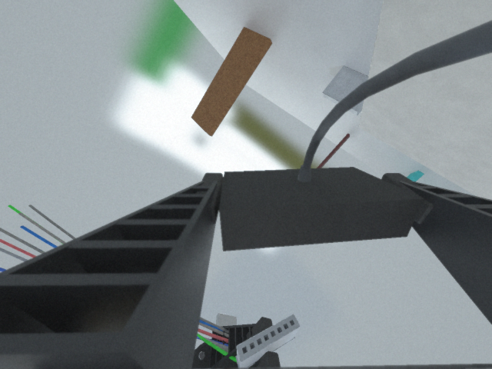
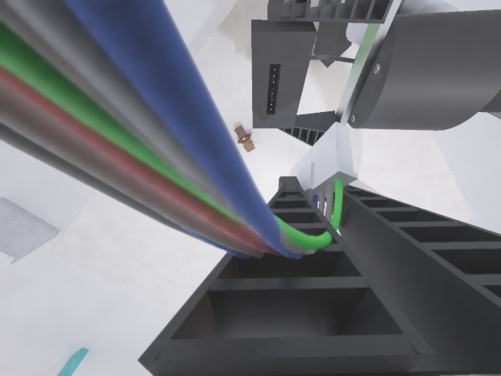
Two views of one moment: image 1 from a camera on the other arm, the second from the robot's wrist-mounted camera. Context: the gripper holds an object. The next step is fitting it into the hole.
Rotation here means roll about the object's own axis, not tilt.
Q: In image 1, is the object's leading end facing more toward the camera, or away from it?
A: Toward
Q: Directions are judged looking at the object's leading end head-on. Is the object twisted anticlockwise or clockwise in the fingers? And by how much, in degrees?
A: Anticlockwise, 18 deg
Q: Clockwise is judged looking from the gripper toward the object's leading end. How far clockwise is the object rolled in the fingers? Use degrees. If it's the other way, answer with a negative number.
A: +18
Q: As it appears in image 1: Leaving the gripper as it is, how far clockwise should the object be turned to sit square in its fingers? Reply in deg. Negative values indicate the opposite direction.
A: +18
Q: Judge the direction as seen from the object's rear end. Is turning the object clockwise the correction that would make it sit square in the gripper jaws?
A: No
